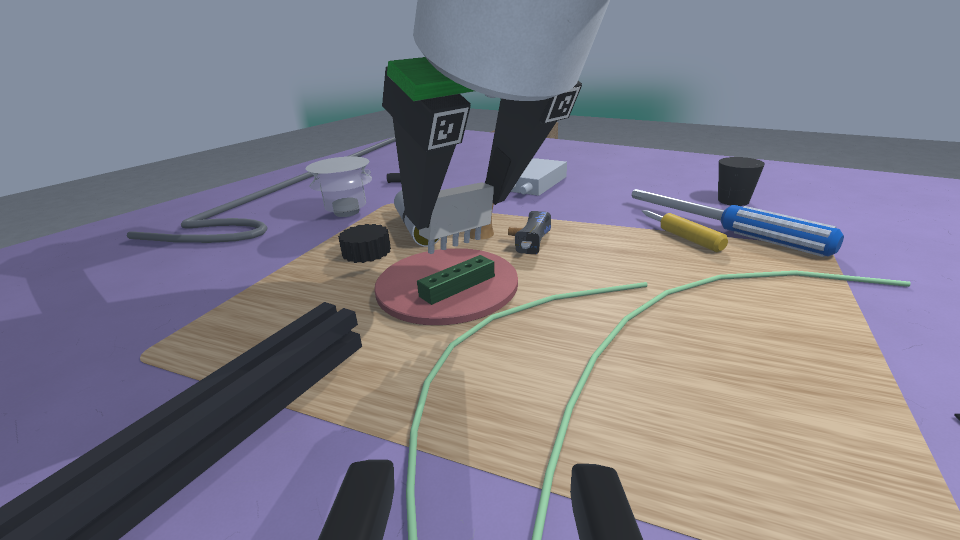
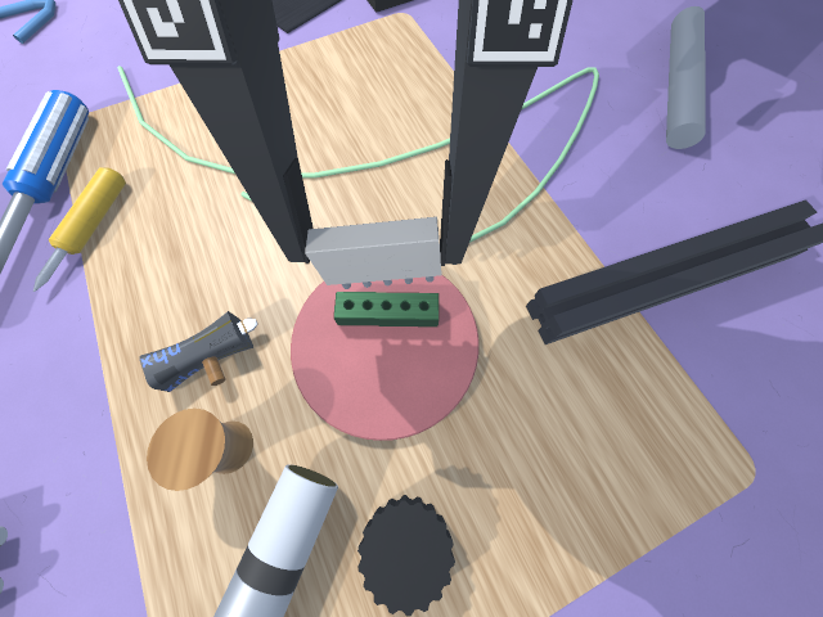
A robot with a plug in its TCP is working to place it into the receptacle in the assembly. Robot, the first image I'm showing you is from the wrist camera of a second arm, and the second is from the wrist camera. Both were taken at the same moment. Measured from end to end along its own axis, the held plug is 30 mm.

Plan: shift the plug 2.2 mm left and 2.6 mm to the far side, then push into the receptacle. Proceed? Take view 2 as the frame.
No. That move goes the wrong way. Swing the plug's rear end 5 degrees right and 5 degrees to the near side, pivoting on its bottom. Turn it 3 degrees clockwise, as seen from its rear end. Shift the plug 2.2 mm left and 2.6 mm to the near side. Then guide it straight in.

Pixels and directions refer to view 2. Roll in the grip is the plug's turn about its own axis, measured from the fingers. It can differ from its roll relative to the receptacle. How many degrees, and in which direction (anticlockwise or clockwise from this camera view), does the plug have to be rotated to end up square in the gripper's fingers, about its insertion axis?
3°, clockwise

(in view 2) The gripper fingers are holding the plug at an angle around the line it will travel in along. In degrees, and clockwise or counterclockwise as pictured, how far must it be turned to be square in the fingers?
3 degrees, clockwise
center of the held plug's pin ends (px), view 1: (455, 245)
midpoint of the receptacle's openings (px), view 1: (456, 270)
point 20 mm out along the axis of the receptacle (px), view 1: (453, 236)
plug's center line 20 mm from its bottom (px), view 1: (457, 209)
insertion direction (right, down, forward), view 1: [0.05, 0.89, 0.46]
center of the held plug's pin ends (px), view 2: (388, 282)
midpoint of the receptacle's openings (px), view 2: (386, 305)
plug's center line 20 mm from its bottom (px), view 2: (377, 252)
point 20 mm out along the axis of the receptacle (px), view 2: (382, 285)
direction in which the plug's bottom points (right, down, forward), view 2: [0.11, 0.42, 0.90]
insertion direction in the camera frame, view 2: [0.01, 0.35, 0.94]
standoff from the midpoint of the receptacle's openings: 16.5 mm
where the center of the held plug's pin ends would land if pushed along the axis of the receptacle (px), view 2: (390, 298)
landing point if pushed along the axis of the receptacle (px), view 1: (457, 273)
